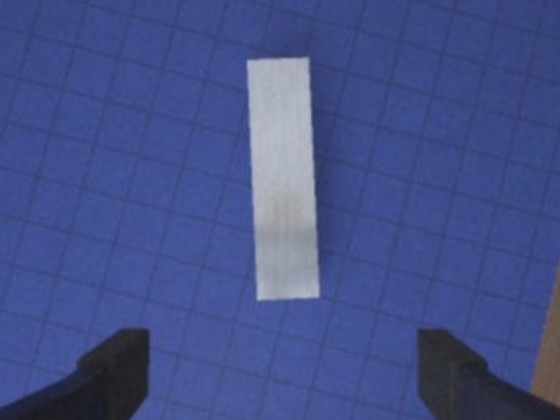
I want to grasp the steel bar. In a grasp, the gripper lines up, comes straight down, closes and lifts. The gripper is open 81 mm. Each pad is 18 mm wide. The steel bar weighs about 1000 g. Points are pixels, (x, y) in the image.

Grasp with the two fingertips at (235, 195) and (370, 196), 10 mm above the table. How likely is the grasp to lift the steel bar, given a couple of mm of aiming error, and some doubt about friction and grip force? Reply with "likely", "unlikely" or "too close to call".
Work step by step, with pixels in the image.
Way in: clear.
The fingers overlap it by 21 mm from their tips.
Width at the pads: 33 mm
Once gripped, the pads press on it head-on.
Weight: about 1000 g
Center of mass: (283, 180), 9 mm horizontally from the middle of where it's gripped
The pads can hold that.
Answer: likely
